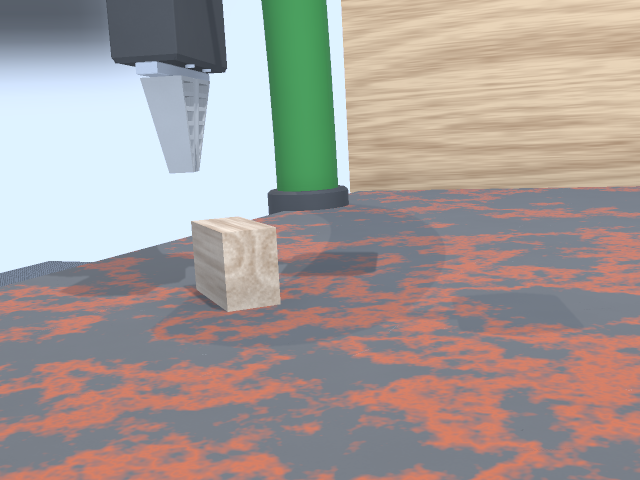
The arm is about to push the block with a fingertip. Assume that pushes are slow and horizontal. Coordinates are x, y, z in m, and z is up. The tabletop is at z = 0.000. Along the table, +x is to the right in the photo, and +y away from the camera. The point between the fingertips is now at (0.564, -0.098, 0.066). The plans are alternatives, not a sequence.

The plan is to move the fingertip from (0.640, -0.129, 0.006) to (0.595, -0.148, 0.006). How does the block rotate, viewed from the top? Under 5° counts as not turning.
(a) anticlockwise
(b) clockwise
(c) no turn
b

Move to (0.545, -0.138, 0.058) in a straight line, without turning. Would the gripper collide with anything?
No.

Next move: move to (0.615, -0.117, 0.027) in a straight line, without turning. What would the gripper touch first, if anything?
The block
